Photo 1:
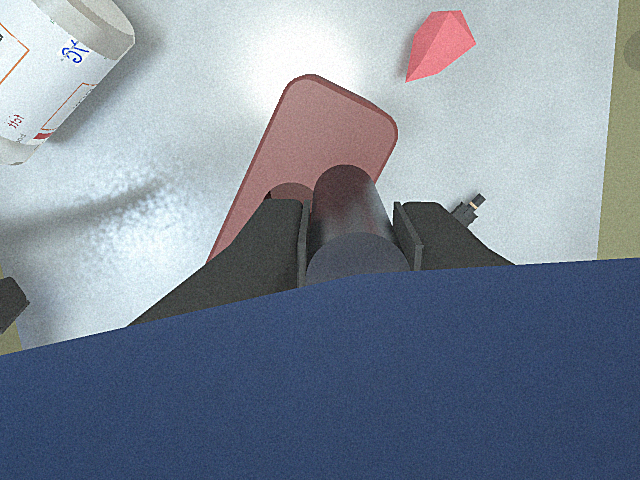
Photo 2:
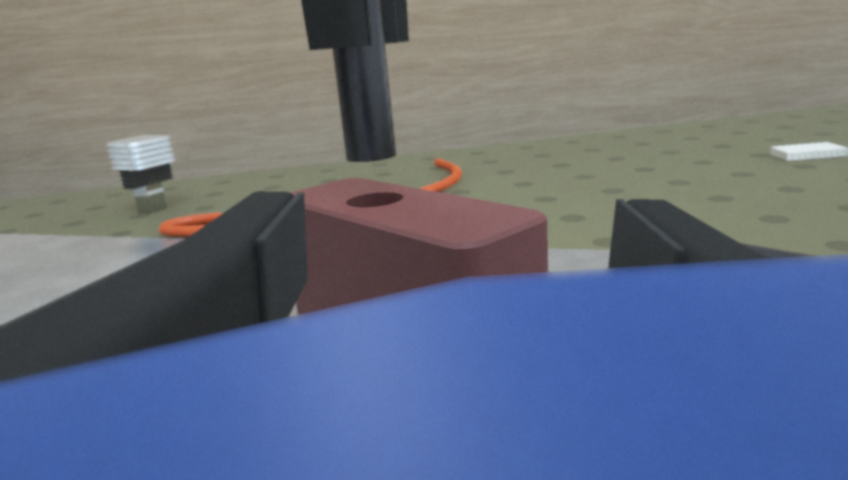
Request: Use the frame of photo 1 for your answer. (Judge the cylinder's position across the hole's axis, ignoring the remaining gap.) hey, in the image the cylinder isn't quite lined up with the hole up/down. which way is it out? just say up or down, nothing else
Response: up
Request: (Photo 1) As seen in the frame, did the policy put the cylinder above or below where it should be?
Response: Above
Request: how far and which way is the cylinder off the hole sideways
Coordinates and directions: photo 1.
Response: 14.0 mm right
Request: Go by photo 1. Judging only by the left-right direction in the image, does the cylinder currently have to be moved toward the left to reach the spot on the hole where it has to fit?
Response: Yes
